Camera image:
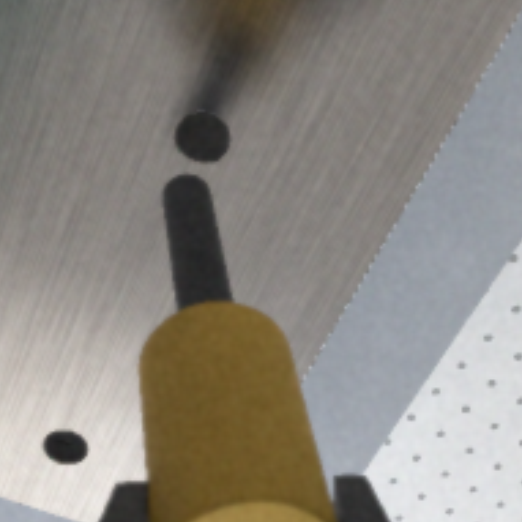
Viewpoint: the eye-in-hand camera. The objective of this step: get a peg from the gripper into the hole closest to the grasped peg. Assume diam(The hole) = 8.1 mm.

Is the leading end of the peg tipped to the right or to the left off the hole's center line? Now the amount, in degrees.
Left, 7 degrees
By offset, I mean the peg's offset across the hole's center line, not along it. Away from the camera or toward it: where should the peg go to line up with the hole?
Toward it
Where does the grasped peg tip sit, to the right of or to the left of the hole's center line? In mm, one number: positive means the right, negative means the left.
-1
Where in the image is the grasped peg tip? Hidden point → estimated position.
[186, 194]
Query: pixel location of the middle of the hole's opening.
[202, 138]
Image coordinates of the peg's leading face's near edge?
[188, 177]
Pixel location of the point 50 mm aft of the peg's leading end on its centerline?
[219, 392]
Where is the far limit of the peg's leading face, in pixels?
[184, 210]
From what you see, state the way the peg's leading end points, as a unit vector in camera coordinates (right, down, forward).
[-0.12, -0.62, 0.77]
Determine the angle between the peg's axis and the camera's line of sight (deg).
27 degrees
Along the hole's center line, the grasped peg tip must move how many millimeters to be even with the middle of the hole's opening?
10 mm
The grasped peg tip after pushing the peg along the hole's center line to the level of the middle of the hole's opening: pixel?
[189, 164]
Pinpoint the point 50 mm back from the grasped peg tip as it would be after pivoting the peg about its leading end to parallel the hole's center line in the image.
[162, 393]
